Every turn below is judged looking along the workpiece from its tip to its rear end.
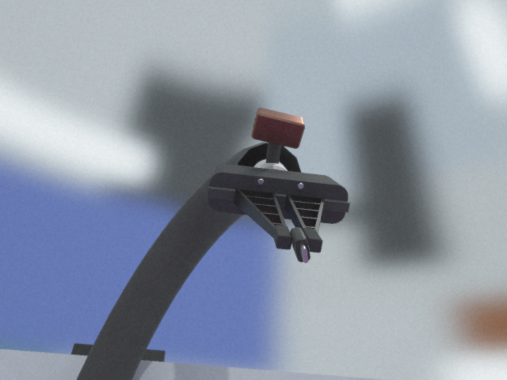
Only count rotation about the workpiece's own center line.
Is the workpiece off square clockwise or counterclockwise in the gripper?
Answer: counterclockwise
